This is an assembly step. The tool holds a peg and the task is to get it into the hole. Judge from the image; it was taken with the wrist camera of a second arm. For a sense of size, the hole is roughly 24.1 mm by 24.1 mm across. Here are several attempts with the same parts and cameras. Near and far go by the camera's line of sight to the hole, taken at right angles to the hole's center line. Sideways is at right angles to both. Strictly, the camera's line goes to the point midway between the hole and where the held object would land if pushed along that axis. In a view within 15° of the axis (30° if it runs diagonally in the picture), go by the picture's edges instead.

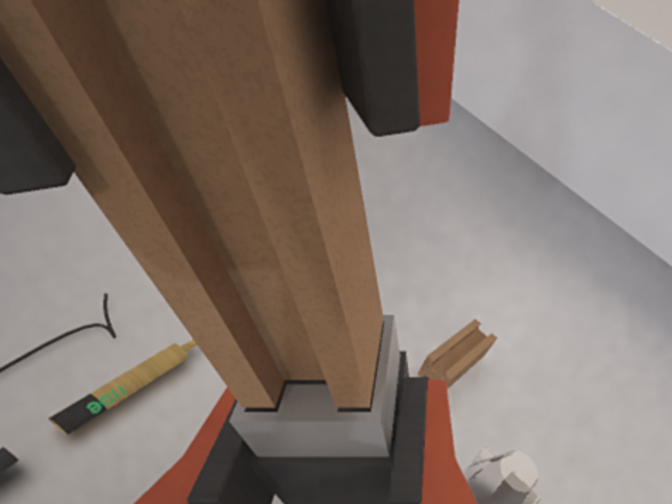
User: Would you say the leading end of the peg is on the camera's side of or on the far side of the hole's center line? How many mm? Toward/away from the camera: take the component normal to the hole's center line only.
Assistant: 0.1 mm to the far side
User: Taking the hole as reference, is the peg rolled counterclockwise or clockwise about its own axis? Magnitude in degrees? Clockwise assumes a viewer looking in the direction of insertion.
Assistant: 0°
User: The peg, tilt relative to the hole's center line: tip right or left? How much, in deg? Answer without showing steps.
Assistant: 0°
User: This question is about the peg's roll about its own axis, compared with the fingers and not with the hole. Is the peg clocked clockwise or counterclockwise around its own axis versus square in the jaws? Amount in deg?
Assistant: 22° clockwise
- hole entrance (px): (321, 362)
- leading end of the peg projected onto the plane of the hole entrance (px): (321, 361)

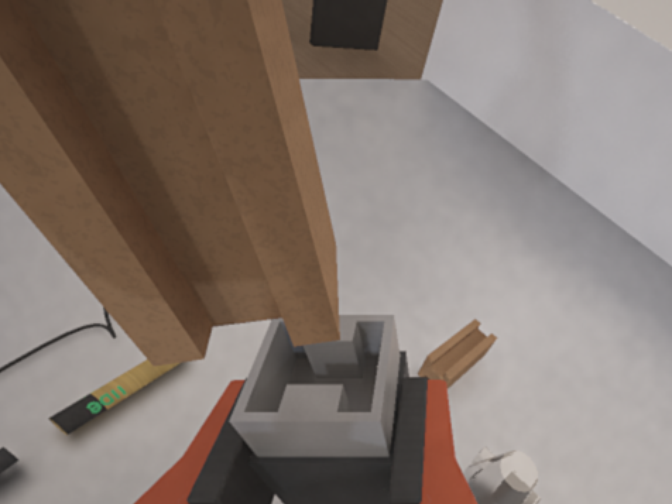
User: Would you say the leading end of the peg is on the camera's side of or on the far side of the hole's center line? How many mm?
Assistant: 3.9 mm to the camera's side
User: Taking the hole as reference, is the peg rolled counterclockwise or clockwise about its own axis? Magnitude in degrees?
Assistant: 12° counterclockwise
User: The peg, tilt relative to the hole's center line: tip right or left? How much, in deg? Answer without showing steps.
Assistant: 1° left
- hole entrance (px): (321, 362)
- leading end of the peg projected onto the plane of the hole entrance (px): (301, 385)

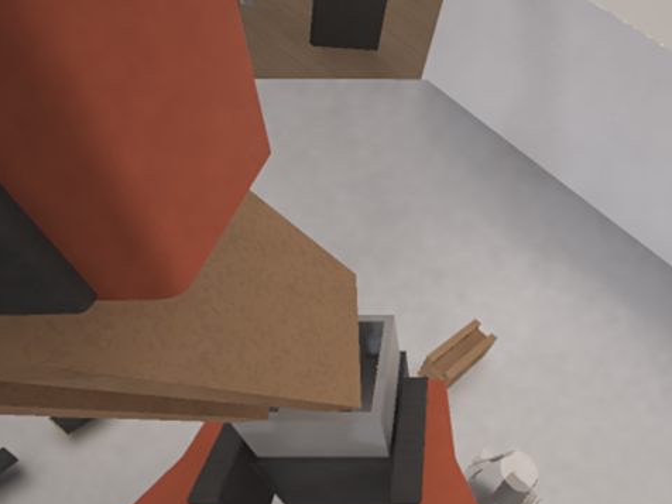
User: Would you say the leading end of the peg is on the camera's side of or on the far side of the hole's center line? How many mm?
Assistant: 4.5 mm to the camera's side
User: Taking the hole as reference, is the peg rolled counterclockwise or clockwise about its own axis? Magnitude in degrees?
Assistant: 2° counterclockwise
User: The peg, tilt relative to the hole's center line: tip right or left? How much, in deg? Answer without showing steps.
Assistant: 26° right
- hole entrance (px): (321, 362)
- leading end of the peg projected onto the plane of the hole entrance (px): (315, 381)
